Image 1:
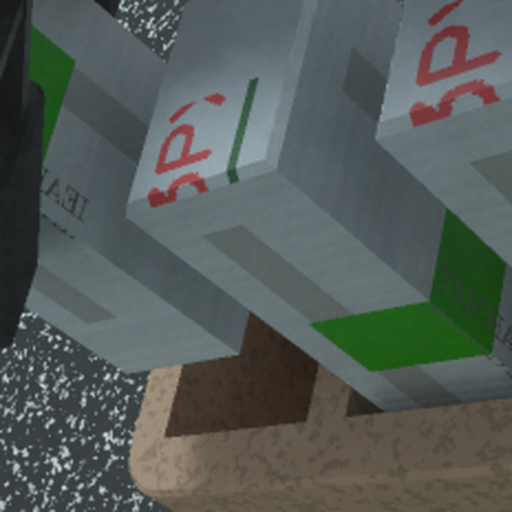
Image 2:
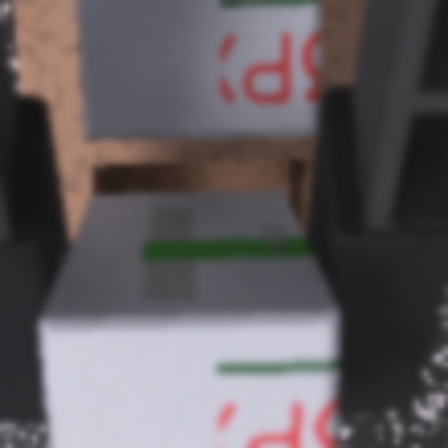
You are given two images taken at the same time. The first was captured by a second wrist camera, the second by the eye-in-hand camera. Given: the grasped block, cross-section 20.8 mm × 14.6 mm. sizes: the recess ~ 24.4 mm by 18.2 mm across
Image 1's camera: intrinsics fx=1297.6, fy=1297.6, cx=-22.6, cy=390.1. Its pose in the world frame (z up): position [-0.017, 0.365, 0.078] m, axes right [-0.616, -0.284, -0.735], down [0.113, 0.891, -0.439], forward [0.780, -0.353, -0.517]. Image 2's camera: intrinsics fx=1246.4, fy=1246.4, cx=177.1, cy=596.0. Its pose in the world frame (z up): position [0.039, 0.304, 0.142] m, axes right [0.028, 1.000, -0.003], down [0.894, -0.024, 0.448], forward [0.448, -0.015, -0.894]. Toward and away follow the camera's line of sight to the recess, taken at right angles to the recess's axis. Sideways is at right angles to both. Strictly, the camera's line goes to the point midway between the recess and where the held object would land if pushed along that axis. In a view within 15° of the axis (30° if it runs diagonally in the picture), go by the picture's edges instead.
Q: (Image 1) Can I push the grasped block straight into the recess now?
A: Yes. It's lined up and straight, so slide it straight in.
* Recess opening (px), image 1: (257, 321)
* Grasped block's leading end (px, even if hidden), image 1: (209, 274)
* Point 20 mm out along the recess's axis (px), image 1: (123, 221)
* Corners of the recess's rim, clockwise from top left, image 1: (215, 237), (354, 200), (306, 421), (163, 438)
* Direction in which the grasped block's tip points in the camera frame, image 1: [0.73, 0.44, 0.52]
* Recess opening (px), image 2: (199, 242)
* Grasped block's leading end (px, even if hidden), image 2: (188, 259)
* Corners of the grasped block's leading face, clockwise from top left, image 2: (98, 200), (275, 195), (274, 315), (104, 320)
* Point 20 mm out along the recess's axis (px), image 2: (201, 280)
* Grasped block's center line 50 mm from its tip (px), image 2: (191, 395)
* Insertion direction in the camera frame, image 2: [0.00, -0.45, 0.89]
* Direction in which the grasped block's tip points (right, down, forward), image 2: [0.00, -0.45, 0.89]
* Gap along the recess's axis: 7.6 mm
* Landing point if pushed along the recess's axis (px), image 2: (187, 246)
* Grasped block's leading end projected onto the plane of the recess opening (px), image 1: (257, 311)
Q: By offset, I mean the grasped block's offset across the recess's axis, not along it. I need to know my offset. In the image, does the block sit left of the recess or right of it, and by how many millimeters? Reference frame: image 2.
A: Left of it, 1.3 mm
